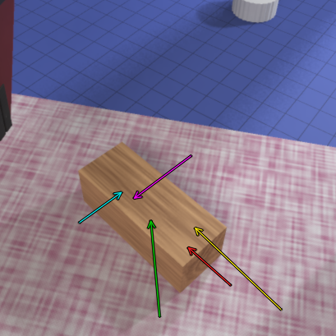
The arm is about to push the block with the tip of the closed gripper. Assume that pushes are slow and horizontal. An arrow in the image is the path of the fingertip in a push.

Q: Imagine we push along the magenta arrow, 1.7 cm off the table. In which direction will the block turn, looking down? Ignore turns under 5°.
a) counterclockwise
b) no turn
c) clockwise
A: a
